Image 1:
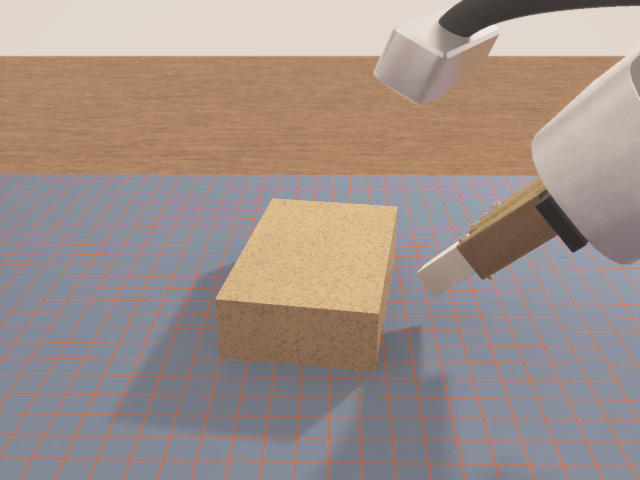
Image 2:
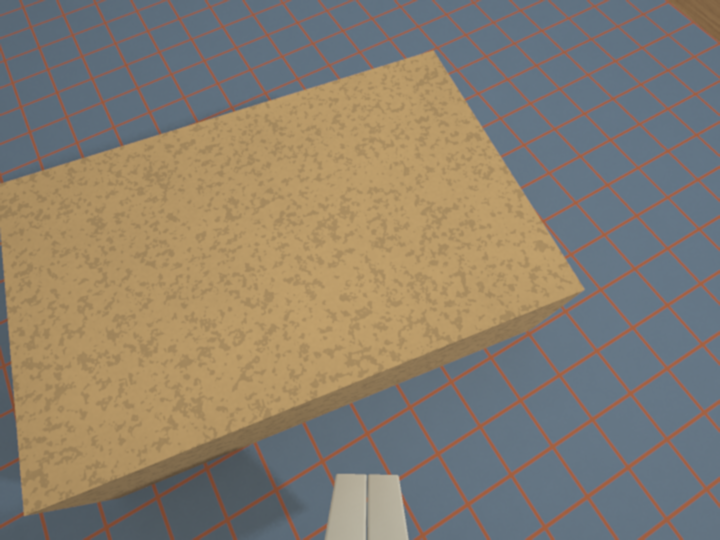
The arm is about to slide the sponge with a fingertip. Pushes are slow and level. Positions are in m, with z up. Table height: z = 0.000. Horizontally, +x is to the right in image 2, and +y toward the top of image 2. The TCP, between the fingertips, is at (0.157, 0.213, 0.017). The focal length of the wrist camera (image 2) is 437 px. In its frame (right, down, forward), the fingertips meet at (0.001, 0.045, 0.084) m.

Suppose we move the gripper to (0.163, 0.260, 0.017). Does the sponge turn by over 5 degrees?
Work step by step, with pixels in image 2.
The push goes from (366, 503) to (392, 279).
In image 2, it goes mostly up.
The center of mass is at (284, 262).
The push's line passes right of the center of mass.
Pushing up, right of the center of mass, turns it counterclockwise.
Answer: Yes

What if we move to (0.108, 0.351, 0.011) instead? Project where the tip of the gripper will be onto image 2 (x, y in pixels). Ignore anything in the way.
(215, 26)

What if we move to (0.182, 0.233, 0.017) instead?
(485, 398)

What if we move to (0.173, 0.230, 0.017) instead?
(442, 409)

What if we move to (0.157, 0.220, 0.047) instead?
(366, 468)
